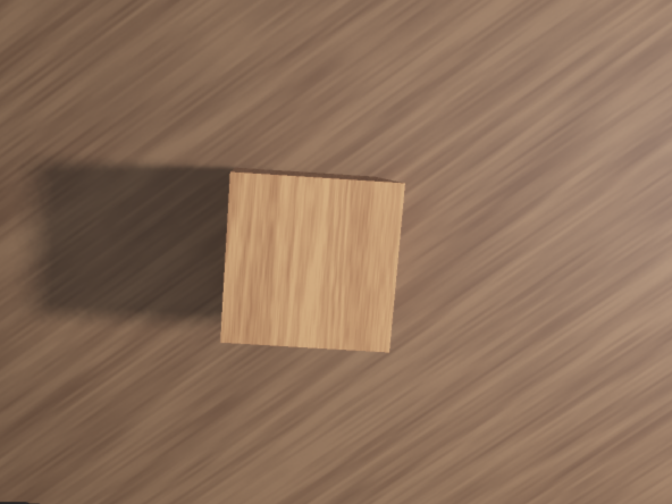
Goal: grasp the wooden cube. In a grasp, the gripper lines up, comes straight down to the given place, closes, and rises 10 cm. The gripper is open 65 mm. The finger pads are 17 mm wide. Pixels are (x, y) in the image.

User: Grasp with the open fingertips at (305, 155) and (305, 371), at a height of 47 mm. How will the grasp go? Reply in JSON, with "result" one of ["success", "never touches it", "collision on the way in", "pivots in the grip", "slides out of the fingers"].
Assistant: {"result": "success"}
